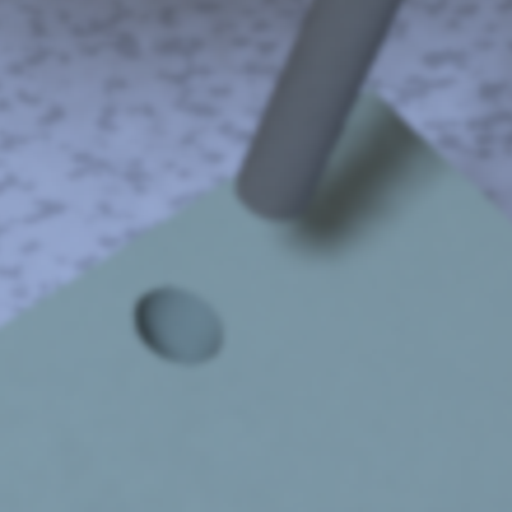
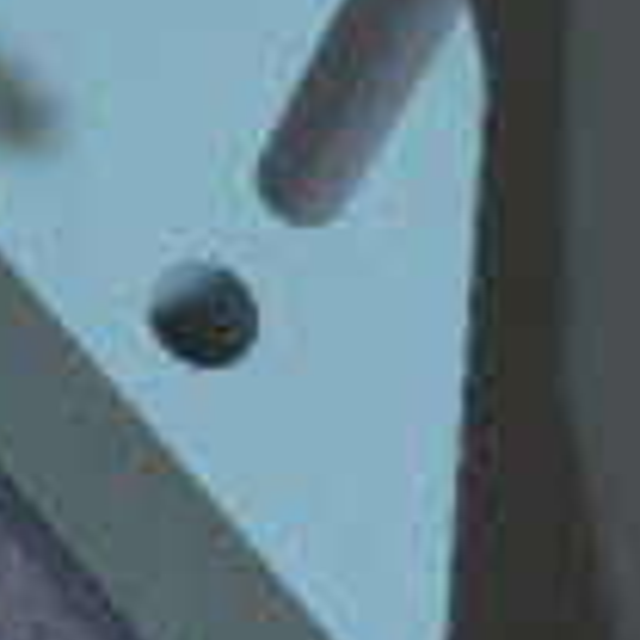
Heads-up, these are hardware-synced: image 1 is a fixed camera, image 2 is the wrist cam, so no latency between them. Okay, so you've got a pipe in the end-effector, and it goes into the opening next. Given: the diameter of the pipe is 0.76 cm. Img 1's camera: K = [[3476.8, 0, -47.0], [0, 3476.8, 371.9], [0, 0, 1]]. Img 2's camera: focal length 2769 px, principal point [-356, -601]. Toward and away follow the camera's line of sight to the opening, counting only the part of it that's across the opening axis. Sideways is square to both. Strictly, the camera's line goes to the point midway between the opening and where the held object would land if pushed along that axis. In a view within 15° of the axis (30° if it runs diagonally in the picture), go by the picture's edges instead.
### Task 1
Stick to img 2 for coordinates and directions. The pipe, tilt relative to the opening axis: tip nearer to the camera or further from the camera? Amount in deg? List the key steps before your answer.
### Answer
If it were straight, the pipe would be seen about 29° from end-on
It's seen about 25° from end-on
Its tail end leans 29 - 25 = 4° nearer to the camera, so its tip points further from the camera
Final answer: further, 4 deg
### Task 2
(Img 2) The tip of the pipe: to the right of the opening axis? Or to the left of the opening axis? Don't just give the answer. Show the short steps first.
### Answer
Tip at [301, 181], opening at [203, 313]
Gap along the axis ≈ 26.9 mm
Pushed straight in, it lands at [236, 314]
Its miss has a component of 30.1 px to the right
Scale that way ≈ 11.97 px/mm
Offset = 30.1 / 11.97 = 2.5 mm
Final answer: right
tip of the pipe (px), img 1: [271, 191]
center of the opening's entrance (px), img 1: [179, 325]
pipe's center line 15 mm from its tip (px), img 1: [316, 92]
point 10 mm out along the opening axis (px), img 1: [210, 269]
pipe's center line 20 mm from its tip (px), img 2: [358, 81]
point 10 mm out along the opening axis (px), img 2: [225, 266]
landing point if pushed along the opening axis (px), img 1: [182, 348]
